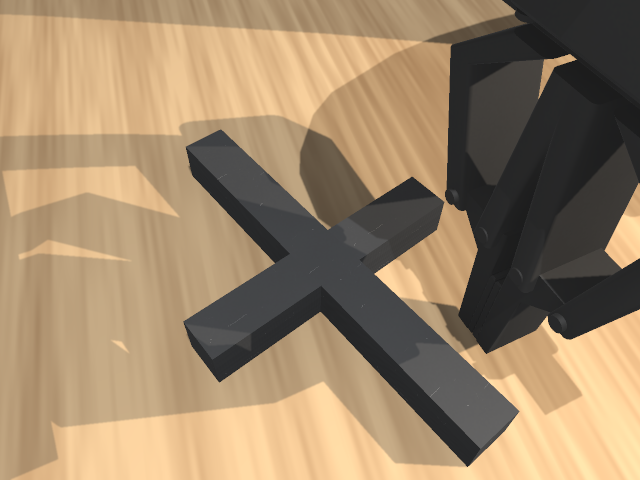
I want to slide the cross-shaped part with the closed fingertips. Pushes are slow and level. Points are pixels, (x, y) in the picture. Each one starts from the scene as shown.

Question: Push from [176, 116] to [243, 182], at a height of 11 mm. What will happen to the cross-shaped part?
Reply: It slides along with almost no turn.

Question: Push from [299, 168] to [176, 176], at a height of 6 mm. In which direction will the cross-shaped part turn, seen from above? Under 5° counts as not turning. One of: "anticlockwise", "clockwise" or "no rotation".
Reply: anticlockwise

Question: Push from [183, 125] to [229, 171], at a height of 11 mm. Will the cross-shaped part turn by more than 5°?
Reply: No.
